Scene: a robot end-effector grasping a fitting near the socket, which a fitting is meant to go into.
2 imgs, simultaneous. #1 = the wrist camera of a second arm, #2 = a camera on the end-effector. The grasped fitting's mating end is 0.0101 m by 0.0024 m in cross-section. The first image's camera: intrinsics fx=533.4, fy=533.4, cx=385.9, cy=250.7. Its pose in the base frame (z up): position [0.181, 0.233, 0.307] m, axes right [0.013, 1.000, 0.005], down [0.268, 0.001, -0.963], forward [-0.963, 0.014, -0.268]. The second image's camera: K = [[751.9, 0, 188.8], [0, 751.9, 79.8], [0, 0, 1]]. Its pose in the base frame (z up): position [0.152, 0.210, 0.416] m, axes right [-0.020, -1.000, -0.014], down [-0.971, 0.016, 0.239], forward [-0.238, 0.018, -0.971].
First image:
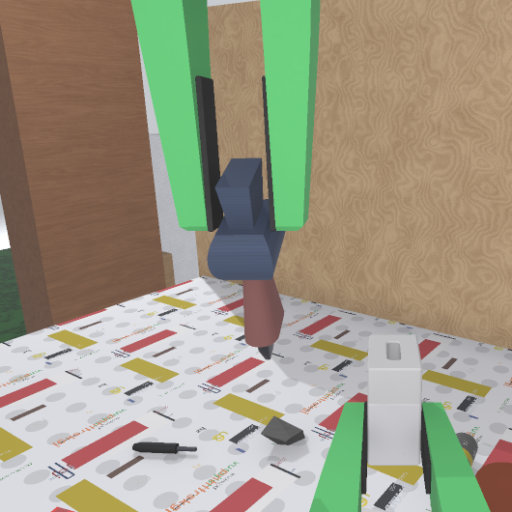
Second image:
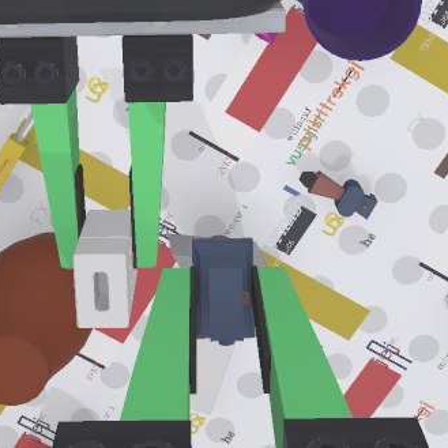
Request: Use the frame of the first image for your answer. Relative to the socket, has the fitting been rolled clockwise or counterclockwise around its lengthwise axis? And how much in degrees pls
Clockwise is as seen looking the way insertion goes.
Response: 0.0°

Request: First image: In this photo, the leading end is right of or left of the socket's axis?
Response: left

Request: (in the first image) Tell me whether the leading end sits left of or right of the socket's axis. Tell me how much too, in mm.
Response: left, 30.6 mm

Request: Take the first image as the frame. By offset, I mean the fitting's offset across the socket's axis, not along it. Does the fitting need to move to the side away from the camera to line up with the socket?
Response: Yes

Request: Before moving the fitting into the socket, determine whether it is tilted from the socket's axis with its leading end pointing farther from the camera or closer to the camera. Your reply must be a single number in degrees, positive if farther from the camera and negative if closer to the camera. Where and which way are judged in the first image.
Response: 18.7

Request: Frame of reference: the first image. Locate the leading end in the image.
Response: (269, 352)

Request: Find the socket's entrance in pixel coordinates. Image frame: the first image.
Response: (393, 350)

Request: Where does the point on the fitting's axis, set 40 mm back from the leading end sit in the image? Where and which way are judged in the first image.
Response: (244, 202)

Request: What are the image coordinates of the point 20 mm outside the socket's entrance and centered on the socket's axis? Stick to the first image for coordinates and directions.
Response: (394, 276)

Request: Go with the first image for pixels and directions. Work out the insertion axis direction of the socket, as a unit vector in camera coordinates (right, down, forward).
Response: [-0.01, 0.97, 0.25]

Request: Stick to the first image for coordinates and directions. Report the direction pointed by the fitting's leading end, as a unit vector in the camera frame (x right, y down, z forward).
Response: [0.00, 0.84, 0.55]

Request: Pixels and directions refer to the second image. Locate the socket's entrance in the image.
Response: (100, 292)

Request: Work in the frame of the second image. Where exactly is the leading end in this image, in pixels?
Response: (218, 260)

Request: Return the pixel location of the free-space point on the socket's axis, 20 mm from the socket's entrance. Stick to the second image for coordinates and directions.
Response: (89, 339)

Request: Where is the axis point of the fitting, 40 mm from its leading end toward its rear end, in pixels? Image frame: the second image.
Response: (224, 296)

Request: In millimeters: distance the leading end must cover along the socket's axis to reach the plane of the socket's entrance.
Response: 4.7 mm

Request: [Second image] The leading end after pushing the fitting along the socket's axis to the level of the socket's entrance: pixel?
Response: (218, 251)

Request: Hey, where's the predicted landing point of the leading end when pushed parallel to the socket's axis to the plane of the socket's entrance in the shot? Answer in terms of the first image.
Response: (270, 370)
